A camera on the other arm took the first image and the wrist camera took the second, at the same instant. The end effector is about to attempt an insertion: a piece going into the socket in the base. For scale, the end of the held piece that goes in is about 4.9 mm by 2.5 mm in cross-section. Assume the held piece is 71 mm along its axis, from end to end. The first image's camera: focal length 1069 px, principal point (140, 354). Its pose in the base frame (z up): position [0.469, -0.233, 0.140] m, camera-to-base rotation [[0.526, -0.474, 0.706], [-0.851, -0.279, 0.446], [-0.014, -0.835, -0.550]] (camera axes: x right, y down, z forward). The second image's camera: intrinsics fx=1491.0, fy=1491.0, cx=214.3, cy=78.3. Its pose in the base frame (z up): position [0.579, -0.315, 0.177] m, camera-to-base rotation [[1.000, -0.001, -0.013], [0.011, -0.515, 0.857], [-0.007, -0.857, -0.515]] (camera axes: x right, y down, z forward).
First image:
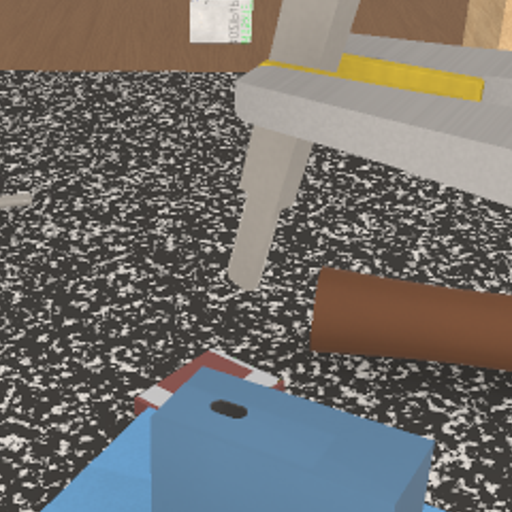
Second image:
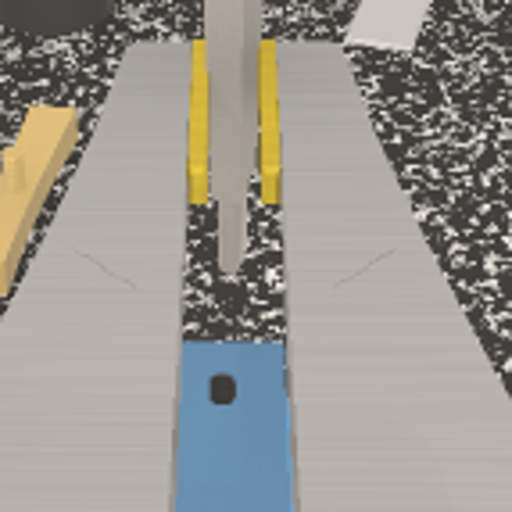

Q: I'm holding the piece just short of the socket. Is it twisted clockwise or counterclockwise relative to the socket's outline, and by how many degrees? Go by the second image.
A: Clockwise, 16.9 degrees.
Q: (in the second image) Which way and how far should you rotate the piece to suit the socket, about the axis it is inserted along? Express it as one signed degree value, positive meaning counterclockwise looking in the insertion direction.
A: +16.9°
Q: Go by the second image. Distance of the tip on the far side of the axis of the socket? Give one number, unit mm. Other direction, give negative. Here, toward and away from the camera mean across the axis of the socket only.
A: -0.6
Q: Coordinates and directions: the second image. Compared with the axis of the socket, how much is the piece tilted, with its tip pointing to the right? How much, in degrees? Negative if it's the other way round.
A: -0.3
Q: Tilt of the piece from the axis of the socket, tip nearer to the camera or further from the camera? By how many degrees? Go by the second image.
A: Further, 11.9°
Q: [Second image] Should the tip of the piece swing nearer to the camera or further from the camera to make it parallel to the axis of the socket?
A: Nearer
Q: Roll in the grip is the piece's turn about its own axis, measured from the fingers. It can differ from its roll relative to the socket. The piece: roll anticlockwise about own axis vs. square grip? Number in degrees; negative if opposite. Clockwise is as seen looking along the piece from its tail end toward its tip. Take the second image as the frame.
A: -17.0
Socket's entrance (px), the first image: (228, 409)
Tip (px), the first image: (241, 281)
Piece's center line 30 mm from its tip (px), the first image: (301, 69)
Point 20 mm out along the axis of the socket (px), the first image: (233, 285)
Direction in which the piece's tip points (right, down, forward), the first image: [-0.17, 0.76, 0.63]
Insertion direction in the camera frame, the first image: [0.01, 0.83, 0.55]
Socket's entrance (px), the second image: (222, 389)
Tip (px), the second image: (232, 260)
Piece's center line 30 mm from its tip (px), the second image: (234, 66)
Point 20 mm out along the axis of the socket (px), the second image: (221, 258)
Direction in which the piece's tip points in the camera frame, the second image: [0.00, 0.73, 0.68]
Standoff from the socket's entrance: 20.1 mm
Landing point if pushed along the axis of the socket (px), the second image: (232, 392)
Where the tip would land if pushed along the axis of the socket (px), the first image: (236, 405)
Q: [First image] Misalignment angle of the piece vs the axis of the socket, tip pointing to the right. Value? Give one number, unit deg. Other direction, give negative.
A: -10.9
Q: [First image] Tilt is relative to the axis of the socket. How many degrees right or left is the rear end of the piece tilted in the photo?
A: 10.9° right.
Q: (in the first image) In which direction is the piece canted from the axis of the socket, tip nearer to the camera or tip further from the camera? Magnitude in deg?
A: Further, 5.0°
